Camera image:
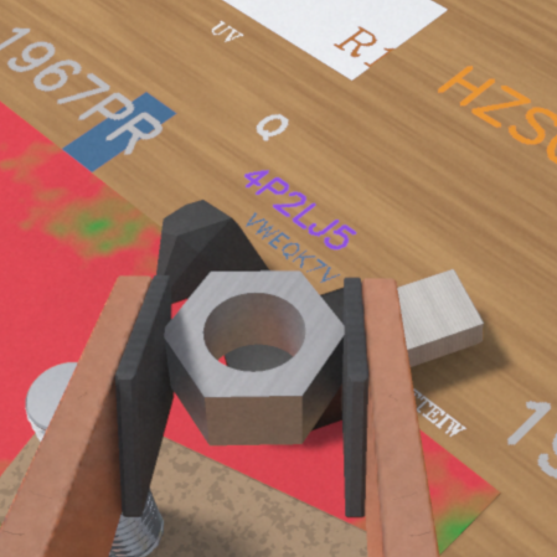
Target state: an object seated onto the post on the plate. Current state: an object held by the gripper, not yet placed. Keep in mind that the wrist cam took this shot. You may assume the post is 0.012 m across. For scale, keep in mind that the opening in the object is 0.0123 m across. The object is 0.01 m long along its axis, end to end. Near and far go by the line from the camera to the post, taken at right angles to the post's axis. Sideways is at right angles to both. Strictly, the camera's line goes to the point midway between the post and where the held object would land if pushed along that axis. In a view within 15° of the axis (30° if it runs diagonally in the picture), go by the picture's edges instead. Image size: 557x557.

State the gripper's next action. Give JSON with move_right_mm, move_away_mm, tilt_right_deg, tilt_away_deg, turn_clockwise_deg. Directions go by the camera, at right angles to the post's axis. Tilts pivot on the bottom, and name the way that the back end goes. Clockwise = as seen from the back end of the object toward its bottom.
{"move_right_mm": -23.8, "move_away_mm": 17.7, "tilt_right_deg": -6, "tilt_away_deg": -1, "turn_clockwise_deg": 0}

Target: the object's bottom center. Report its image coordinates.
(256,382)

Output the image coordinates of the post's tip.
(66,394)

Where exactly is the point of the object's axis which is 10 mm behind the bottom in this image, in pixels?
(254,332)

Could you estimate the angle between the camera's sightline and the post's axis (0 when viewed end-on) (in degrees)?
37

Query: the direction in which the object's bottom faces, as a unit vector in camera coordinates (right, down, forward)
[-0.04, 0.67, 0.74]

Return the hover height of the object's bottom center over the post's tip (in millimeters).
12.7

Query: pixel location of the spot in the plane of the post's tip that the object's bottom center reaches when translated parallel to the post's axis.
(269,435)

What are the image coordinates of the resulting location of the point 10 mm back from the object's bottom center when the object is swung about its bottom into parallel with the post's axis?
(246,335)
